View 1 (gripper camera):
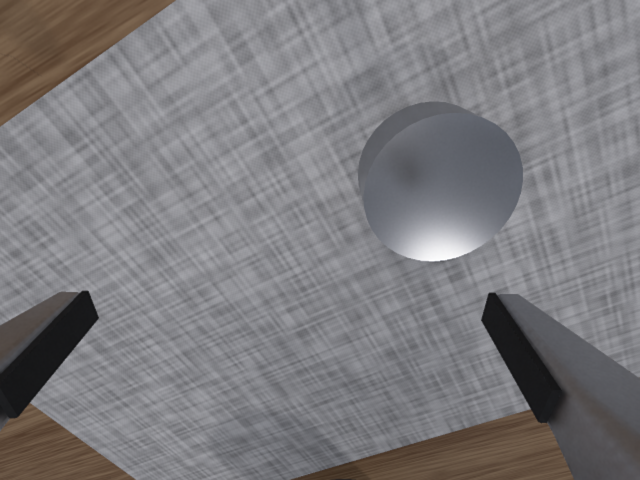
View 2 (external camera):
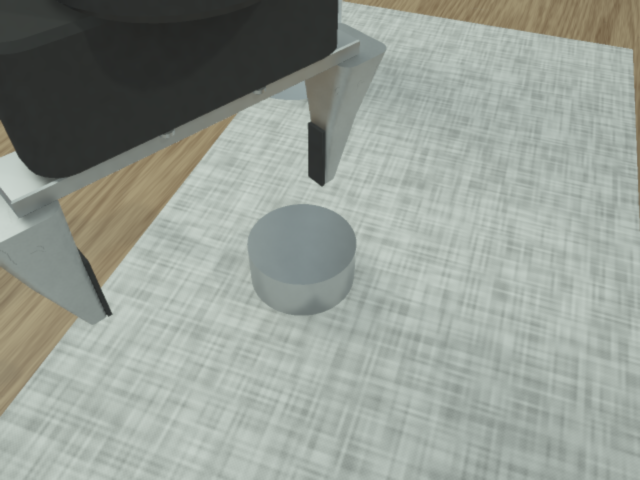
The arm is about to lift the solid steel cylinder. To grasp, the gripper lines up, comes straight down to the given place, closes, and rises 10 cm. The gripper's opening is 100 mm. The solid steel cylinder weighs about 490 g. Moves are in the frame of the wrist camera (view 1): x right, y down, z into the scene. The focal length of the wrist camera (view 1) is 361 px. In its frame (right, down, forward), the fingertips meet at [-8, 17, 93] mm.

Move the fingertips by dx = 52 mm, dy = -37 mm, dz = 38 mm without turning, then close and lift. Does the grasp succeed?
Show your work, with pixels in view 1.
Open fingertips: [304, 184] and [581, 184]
Their height above the table: 22 mm
Way in: clear.
The fingers overlap it by 3 mm from their tips.
Width at the pads: 55 mm
Once gripped, the pads press on it head-on.
Weight: about 490 g
Center of mass: [432, 182], 3 mm horizontally from the middle of where it's gripped
The pads can hold that.
Answer: Yes.
